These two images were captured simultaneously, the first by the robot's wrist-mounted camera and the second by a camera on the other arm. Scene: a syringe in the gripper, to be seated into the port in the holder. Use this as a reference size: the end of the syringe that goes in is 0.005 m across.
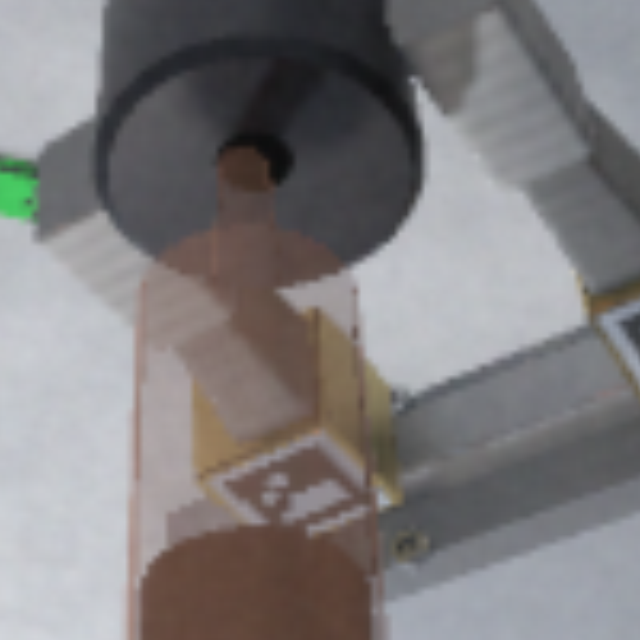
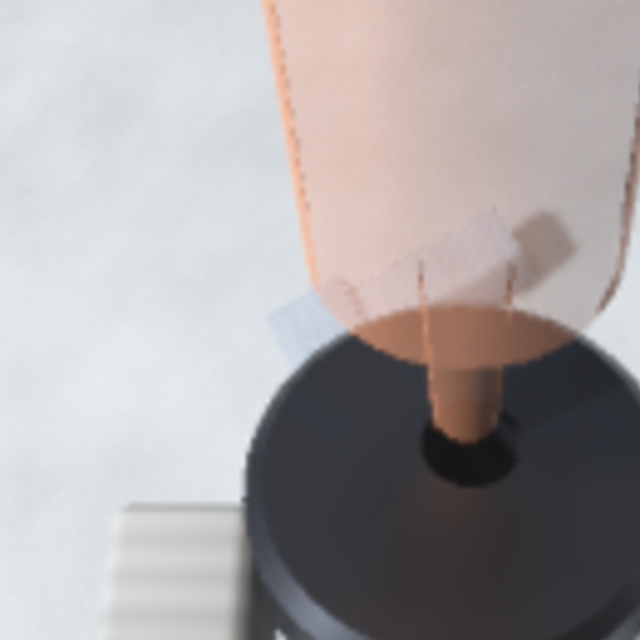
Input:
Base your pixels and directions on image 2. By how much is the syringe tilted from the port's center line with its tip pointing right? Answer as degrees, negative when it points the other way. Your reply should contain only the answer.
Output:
0

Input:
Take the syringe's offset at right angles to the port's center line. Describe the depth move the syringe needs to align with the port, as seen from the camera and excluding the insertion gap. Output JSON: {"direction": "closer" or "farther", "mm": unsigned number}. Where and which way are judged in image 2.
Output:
{"direction": "closer", "mm": 1.2}

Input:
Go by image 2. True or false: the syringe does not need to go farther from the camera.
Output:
True
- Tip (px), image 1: x=243, y=166
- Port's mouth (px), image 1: x=254, y=161
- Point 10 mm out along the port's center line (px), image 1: x=258, y=240
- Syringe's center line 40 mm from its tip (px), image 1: x=254, y=555
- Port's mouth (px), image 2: x=471, y=442
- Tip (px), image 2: x=465, y=412
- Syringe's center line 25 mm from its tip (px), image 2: x=465, y=118
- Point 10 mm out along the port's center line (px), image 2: x=472, y=351
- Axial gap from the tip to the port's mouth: 1.7 mm
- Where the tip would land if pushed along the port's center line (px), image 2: x=465, y=426
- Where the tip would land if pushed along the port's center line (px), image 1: x=243, y=154
